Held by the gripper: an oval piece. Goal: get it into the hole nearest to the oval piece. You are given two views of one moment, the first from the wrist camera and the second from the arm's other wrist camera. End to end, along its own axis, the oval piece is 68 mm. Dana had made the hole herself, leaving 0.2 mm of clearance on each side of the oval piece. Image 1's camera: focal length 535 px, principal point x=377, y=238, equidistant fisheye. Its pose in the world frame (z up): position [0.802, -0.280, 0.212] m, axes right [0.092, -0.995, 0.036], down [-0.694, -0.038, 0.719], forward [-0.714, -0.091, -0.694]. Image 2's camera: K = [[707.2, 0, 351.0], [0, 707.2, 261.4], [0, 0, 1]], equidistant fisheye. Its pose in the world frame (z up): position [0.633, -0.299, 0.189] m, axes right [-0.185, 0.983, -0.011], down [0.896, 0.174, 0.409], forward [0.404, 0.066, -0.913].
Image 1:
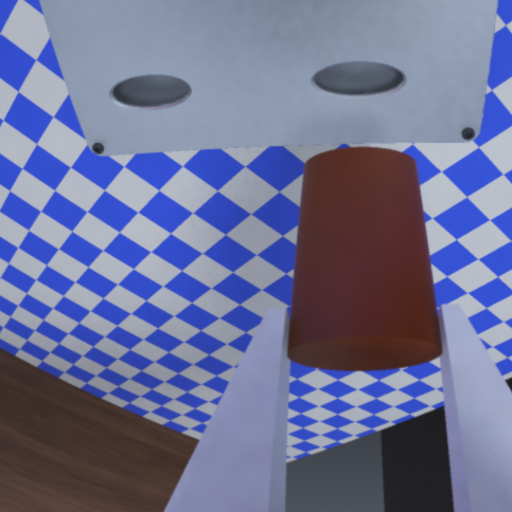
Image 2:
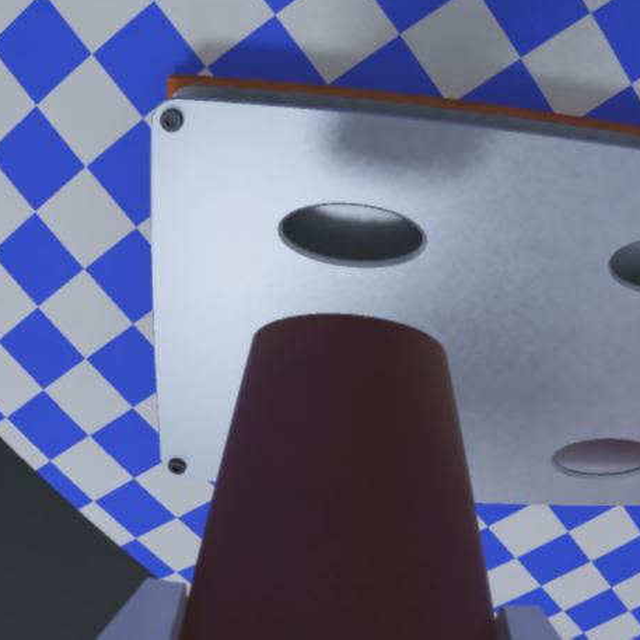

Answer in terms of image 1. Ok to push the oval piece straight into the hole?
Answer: Yes. It's lined up and straight, so guide it straight in.
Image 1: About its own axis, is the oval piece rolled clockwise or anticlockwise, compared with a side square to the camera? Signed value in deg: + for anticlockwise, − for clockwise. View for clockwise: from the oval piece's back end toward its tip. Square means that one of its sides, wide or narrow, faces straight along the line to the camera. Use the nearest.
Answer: 0
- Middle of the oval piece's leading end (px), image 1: x=360, y=165
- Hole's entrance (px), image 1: x=358, y=80
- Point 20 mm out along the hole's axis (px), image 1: x=359, y=107
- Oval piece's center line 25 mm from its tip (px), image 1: x=361, y=221
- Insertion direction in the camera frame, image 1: [-0.04, -0.72, 0.69]
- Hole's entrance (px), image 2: x=352, y=235
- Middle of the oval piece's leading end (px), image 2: x=349, y=350
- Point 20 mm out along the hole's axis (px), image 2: x=351, y=269
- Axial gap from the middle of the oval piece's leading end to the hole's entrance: 54.6 mm
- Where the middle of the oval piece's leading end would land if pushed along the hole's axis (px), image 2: x=352, y=235
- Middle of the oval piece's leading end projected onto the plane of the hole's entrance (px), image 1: x=358, y=80
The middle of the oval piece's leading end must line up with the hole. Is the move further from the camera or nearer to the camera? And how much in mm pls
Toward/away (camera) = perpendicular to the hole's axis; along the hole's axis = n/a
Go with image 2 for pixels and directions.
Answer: 0.0 mm
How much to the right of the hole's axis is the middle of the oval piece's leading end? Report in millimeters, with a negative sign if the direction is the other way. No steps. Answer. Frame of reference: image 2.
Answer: 0.0
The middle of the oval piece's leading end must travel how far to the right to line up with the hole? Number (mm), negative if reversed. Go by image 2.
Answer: 0.0
